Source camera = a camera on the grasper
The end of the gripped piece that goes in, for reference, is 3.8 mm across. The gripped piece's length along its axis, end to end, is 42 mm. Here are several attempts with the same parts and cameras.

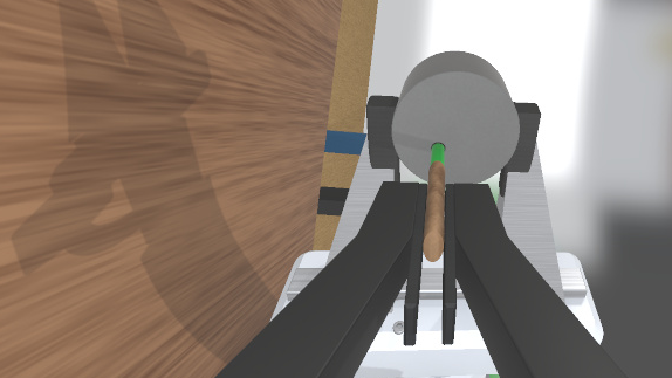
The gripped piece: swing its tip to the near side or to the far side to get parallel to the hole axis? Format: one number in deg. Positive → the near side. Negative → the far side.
0.0
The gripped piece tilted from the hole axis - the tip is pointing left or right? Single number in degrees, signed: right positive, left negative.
0.0
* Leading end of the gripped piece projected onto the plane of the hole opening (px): [438, 148]

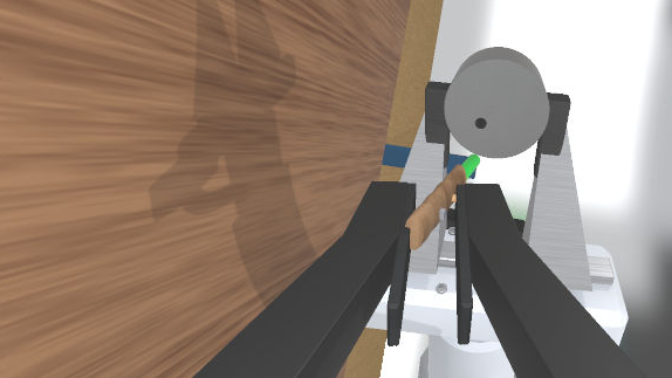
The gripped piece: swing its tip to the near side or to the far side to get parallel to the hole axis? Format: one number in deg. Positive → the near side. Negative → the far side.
+2.7
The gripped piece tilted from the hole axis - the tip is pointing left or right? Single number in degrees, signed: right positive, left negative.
+12.7
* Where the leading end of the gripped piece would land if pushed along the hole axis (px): [480, 127]
